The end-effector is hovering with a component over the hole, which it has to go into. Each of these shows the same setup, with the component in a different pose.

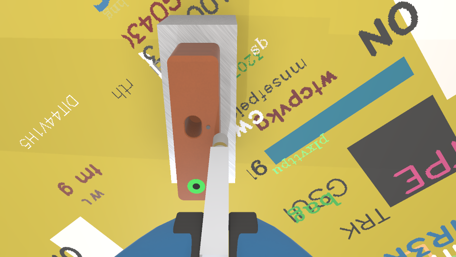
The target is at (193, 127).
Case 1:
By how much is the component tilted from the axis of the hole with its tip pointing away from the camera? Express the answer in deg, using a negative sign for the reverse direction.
-1

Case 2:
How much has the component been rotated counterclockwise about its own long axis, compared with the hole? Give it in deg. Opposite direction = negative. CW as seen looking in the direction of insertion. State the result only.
0

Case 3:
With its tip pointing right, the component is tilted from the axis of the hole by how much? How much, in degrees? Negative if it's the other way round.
0

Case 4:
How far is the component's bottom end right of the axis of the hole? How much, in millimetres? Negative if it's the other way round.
14

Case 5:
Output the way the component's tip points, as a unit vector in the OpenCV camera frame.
[0.01, -0.46, 0.89]

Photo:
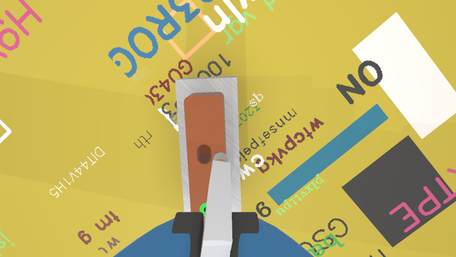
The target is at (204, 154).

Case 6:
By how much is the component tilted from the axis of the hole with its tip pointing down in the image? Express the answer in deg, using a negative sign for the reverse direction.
-5

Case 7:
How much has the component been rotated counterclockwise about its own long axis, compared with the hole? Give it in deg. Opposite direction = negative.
-11

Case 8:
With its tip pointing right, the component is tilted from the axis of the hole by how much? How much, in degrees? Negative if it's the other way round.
0

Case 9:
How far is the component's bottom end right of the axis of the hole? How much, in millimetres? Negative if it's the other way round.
11

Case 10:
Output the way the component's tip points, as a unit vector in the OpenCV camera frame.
[0.00, -0.27, 0.96]

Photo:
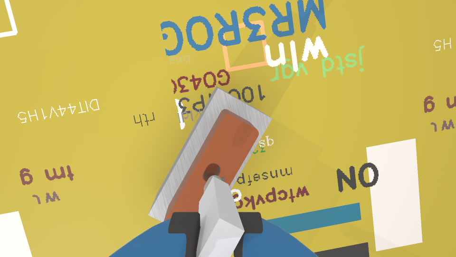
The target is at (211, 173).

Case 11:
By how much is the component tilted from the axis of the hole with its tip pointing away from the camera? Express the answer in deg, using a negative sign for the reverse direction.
6

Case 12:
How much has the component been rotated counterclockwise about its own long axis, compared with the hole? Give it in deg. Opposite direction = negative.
0

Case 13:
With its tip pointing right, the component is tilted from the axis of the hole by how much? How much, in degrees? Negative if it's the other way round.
-1

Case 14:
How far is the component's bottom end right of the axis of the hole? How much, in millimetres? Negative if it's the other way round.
0

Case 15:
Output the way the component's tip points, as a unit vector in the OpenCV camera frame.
[-0.07, -0.06, 1.00]

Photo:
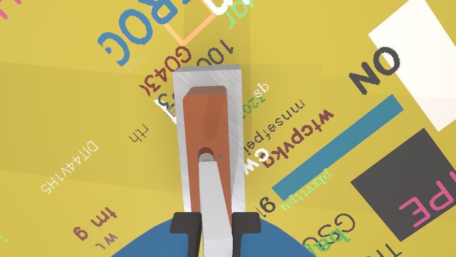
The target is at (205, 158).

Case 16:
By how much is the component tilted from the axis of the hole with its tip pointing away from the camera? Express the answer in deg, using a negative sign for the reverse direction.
1

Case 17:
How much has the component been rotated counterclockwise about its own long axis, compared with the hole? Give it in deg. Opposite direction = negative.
-2

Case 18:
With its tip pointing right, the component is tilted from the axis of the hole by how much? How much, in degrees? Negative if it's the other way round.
-6

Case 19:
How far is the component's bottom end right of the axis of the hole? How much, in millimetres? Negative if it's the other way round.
0

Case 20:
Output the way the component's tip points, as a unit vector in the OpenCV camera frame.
[-0.11, -0.27, 0.96]

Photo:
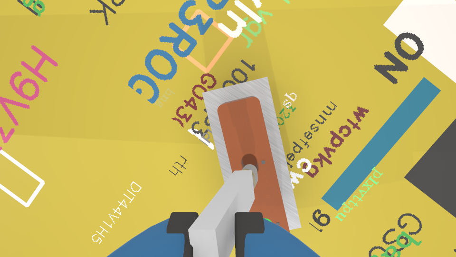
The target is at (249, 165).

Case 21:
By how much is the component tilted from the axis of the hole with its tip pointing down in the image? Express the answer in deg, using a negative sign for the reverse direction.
-2

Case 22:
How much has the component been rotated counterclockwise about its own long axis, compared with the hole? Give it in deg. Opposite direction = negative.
-7

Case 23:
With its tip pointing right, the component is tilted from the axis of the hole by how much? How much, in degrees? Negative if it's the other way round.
11

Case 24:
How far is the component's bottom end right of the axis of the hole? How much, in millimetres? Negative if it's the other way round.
1

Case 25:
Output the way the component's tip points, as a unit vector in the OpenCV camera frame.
[0.24, -0.16, 0.96]

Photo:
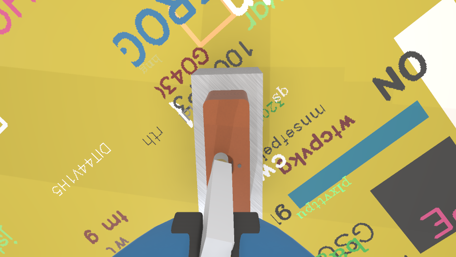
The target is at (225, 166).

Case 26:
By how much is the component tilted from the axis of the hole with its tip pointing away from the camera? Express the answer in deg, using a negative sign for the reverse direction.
0

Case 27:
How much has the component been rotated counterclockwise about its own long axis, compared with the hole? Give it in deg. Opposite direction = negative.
-16

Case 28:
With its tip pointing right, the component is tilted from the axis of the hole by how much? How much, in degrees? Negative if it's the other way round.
-1

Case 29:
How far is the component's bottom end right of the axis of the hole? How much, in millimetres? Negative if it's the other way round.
-3

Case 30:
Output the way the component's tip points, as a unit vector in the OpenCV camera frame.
[0.00, -0.27, 0.96]

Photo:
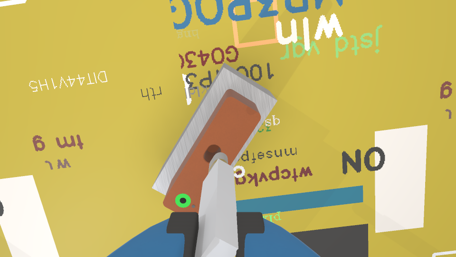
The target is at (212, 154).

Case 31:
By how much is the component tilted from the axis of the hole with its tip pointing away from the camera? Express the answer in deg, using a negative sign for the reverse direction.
0

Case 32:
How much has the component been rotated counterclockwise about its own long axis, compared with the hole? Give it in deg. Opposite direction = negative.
-1

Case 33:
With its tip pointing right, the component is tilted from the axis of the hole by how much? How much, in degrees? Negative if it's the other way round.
-1

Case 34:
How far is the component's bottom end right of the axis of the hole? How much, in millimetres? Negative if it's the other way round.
4

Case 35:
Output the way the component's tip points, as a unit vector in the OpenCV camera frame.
[-0.01, -0.28, 0.96]

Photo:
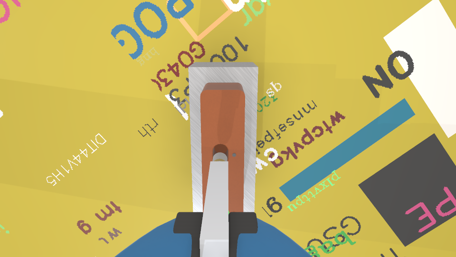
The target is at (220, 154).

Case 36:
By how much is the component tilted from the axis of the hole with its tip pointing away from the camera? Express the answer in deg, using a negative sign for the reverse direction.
0

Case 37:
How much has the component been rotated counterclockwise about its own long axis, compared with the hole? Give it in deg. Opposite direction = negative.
0

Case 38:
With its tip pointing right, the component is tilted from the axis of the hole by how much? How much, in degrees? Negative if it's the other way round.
0

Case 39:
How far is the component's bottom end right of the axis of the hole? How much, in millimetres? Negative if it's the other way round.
0

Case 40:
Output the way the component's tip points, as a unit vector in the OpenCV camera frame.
[0.00, -0.27, 0.96]
